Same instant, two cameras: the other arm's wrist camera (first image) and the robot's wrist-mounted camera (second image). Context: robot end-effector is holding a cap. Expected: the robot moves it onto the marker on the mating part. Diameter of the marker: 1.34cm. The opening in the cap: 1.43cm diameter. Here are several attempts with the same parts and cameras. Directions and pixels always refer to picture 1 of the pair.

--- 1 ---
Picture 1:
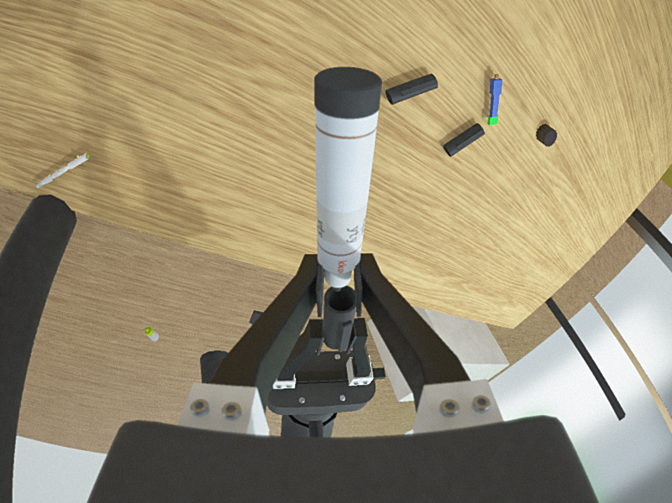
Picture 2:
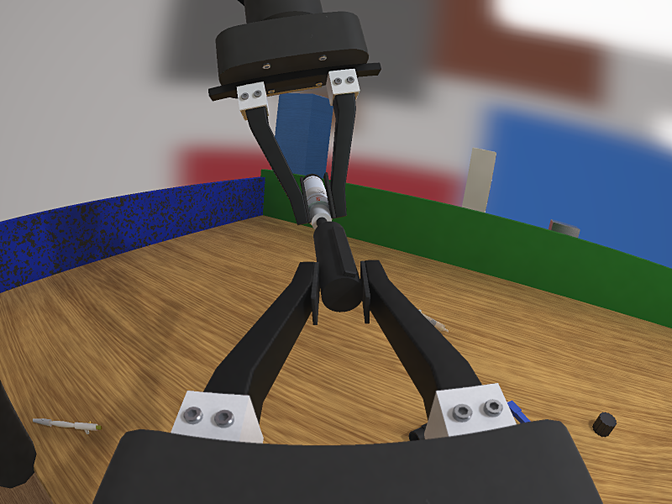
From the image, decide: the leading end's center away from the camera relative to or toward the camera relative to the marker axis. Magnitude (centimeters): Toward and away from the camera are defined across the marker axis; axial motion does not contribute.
Away, 0.1 cm
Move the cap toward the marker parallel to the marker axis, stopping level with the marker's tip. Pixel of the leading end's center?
(341, 287)

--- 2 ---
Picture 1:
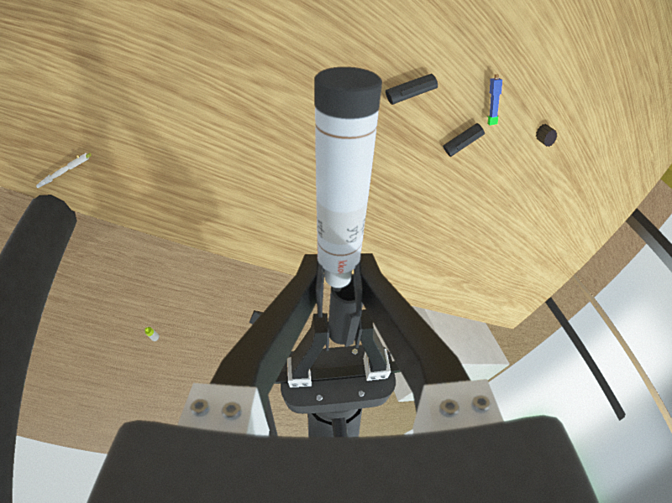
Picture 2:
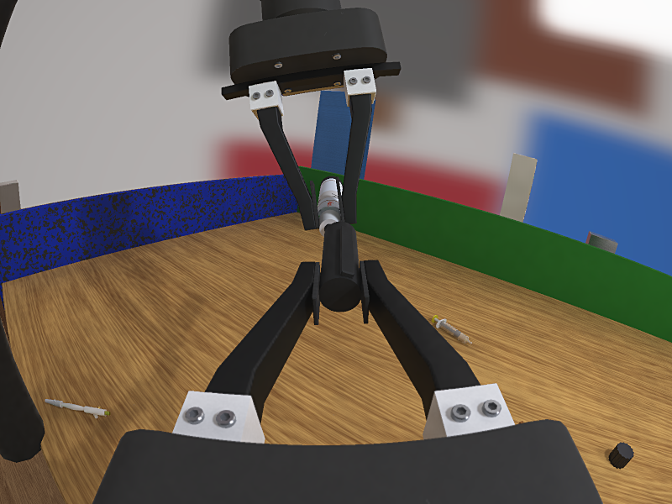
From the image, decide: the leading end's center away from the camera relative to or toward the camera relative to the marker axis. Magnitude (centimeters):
Away, 0.1 cm
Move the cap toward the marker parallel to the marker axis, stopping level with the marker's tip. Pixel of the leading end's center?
(348, 287)

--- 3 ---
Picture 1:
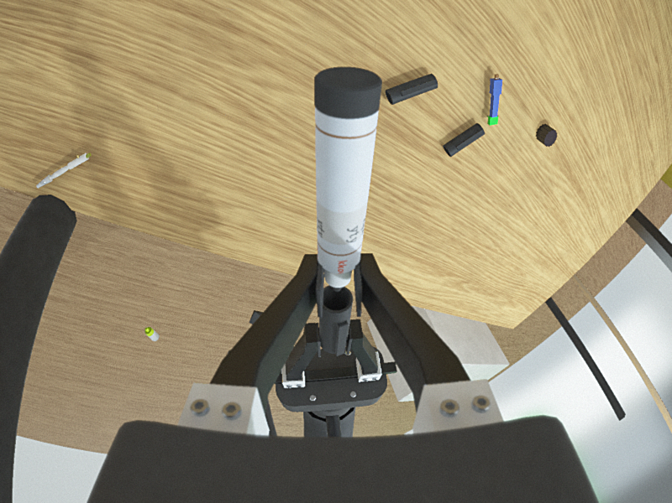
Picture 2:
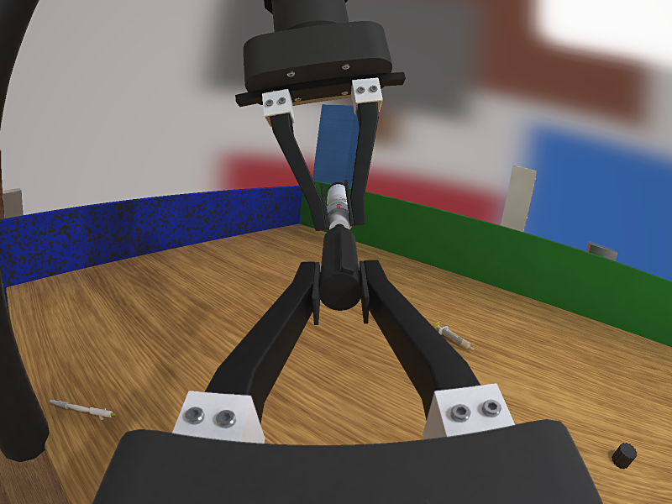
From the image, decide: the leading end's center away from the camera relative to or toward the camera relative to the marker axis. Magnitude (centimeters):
0.0 cm
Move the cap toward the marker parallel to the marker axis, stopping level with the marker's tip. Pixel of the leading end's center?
(336, 287)

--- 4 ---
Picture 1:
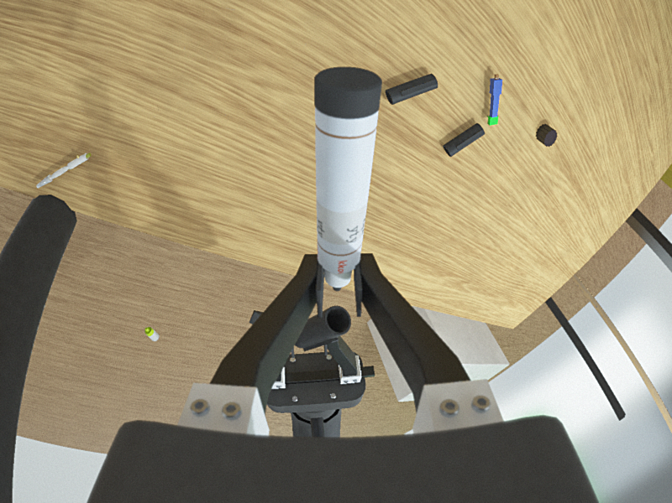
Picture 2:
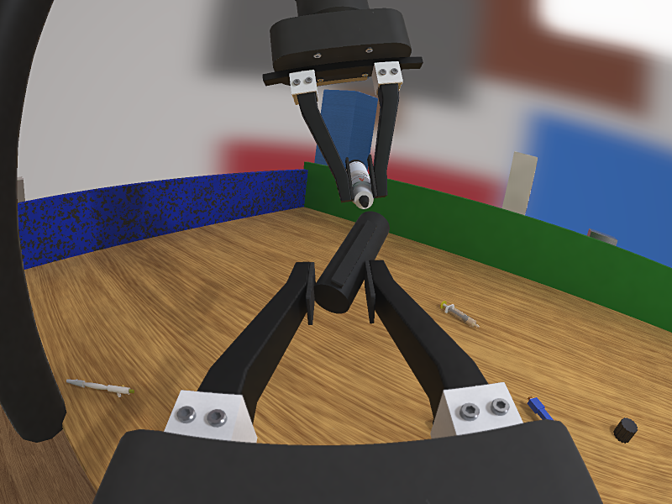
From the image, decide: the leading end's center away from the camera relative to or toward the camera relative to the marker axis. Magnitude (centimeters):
0.0 cm
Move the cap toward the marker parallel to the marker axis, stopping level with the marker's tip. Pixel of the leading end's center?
(340, 287)
